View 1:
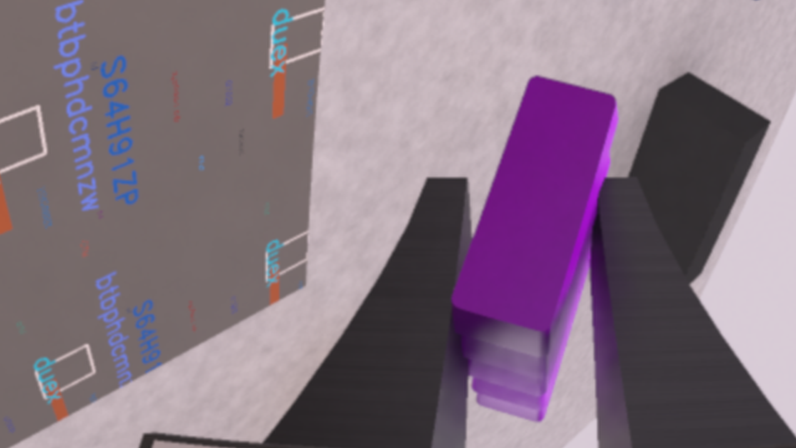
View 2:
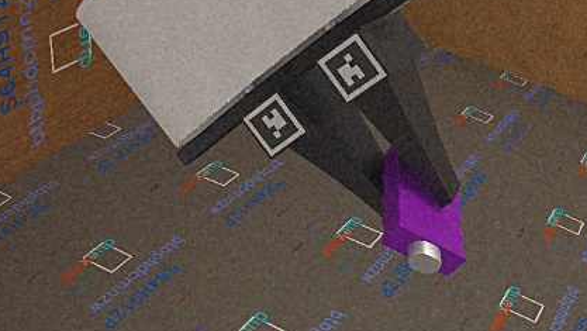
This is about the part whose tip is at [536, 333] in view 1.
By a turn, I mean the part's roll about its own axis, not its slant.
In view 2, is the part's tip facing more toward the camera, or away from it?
Toward
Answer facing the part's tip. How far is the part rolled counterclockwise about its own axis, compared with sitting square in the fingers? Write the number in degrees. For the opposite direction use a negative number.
+17
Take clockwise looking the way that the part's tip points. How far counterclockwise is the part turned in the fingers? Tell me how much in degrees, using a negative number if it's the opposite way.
-17
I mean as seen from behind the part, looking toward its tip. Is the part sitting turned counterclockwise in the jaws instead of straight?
No
